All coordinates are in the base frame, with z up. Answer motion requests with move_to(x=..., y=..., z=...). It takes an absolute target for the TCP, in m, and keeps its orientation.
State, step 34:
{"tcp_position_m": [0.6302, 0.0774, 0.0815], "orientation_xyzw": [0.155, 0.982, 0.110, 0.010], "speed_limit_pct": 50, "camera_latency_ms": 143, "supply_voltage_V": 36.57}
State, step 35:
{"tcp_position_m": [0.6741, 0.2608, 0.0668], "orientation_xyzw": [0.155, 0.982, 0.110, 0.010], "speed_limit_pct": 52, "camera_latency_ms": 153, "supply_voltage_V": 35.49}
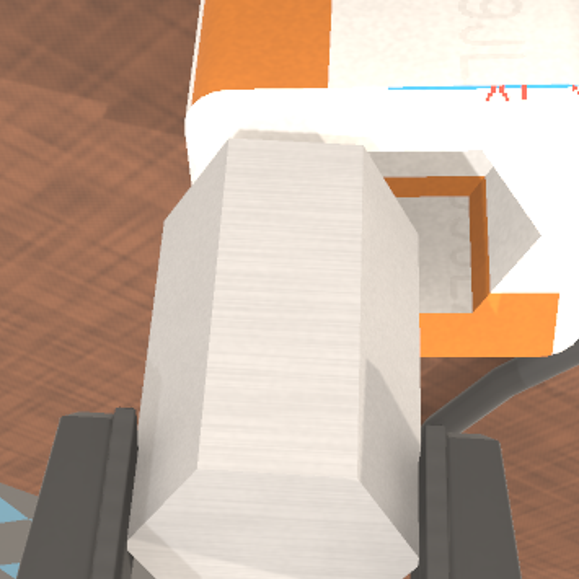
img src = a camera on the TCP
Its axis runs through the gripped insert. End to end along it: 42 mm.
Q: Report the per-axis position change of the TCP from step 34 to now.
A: [0.0439, 0.1834, -0.0147]
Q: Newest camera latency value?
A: 153 ms
